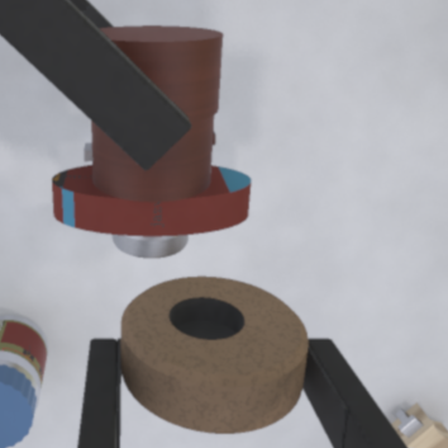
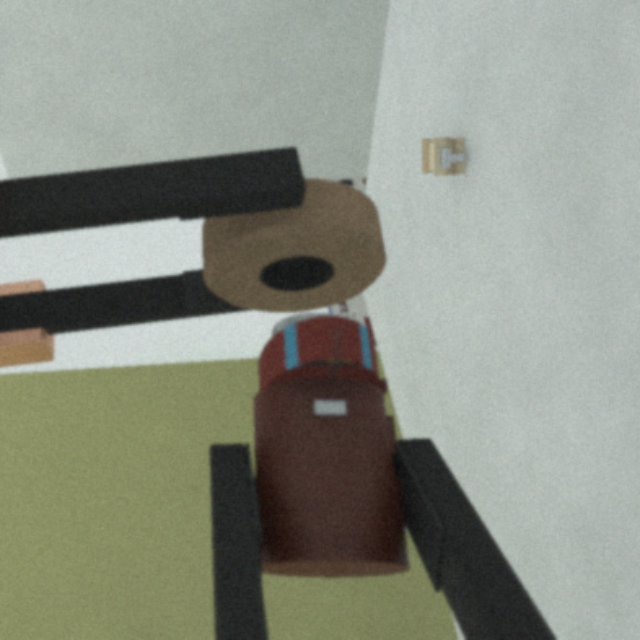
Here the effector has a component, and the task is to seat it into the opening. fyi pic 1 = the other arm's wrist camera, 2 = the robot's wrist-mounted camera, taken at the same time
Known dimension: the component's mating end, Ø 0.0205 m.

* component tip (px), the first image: (150, 240)
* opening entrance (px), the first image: (206, 317)
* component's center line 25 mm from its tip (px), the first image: (151, 152)
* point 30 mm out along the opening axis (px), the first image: (211, 219)
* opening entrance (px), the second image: (296, 274)
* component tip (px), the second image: (312, 329)
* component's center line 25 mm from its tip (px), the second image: (320, 430)
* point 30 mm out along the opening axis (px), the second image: (307, 375)
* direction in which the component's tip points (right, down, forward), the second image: [0.02, -0.87, 0.50]
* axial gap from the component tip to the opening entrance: 23.8 mm
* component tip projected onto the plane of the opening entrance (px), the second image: (303, 245)
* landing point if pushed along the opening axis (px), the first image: (148, 317)

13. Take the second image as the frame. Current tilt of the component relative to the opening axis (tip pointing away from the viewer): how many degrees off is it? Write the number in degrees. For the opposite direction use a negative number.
0.4

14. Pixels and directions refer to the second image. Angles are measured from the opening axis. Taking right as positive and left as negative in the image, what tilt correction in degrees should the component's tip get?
-2.1°

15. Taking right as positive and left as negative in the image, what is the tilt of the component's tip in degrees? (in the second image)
2.1°

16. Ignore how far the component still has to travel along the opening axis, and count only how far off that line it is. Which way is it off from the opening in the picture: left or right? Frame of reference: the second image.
Right

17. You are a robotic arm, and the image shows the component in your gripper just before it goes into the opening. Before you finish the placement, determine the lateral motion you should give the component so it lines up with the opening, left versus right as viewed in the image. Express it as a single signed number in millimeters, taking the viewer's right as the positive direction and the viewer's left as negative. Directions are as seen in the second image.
-2.6 mm

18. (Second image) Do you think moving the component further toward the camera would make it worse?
Yes

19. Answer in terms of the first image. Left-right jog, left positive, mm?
-16.2 mm

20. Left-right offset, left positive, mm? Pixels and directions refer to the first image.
16.2 mm
